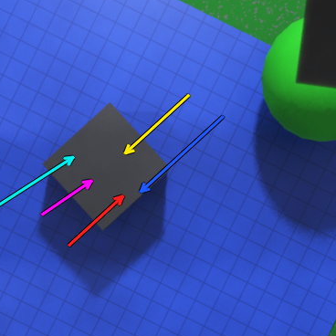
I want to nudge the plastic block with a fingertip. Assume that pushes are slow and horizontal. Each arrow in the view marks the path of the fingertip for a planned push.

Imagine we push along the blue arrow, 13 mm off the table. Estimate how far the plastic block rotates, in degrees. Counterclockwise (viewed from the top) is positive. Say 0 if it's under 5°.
-36
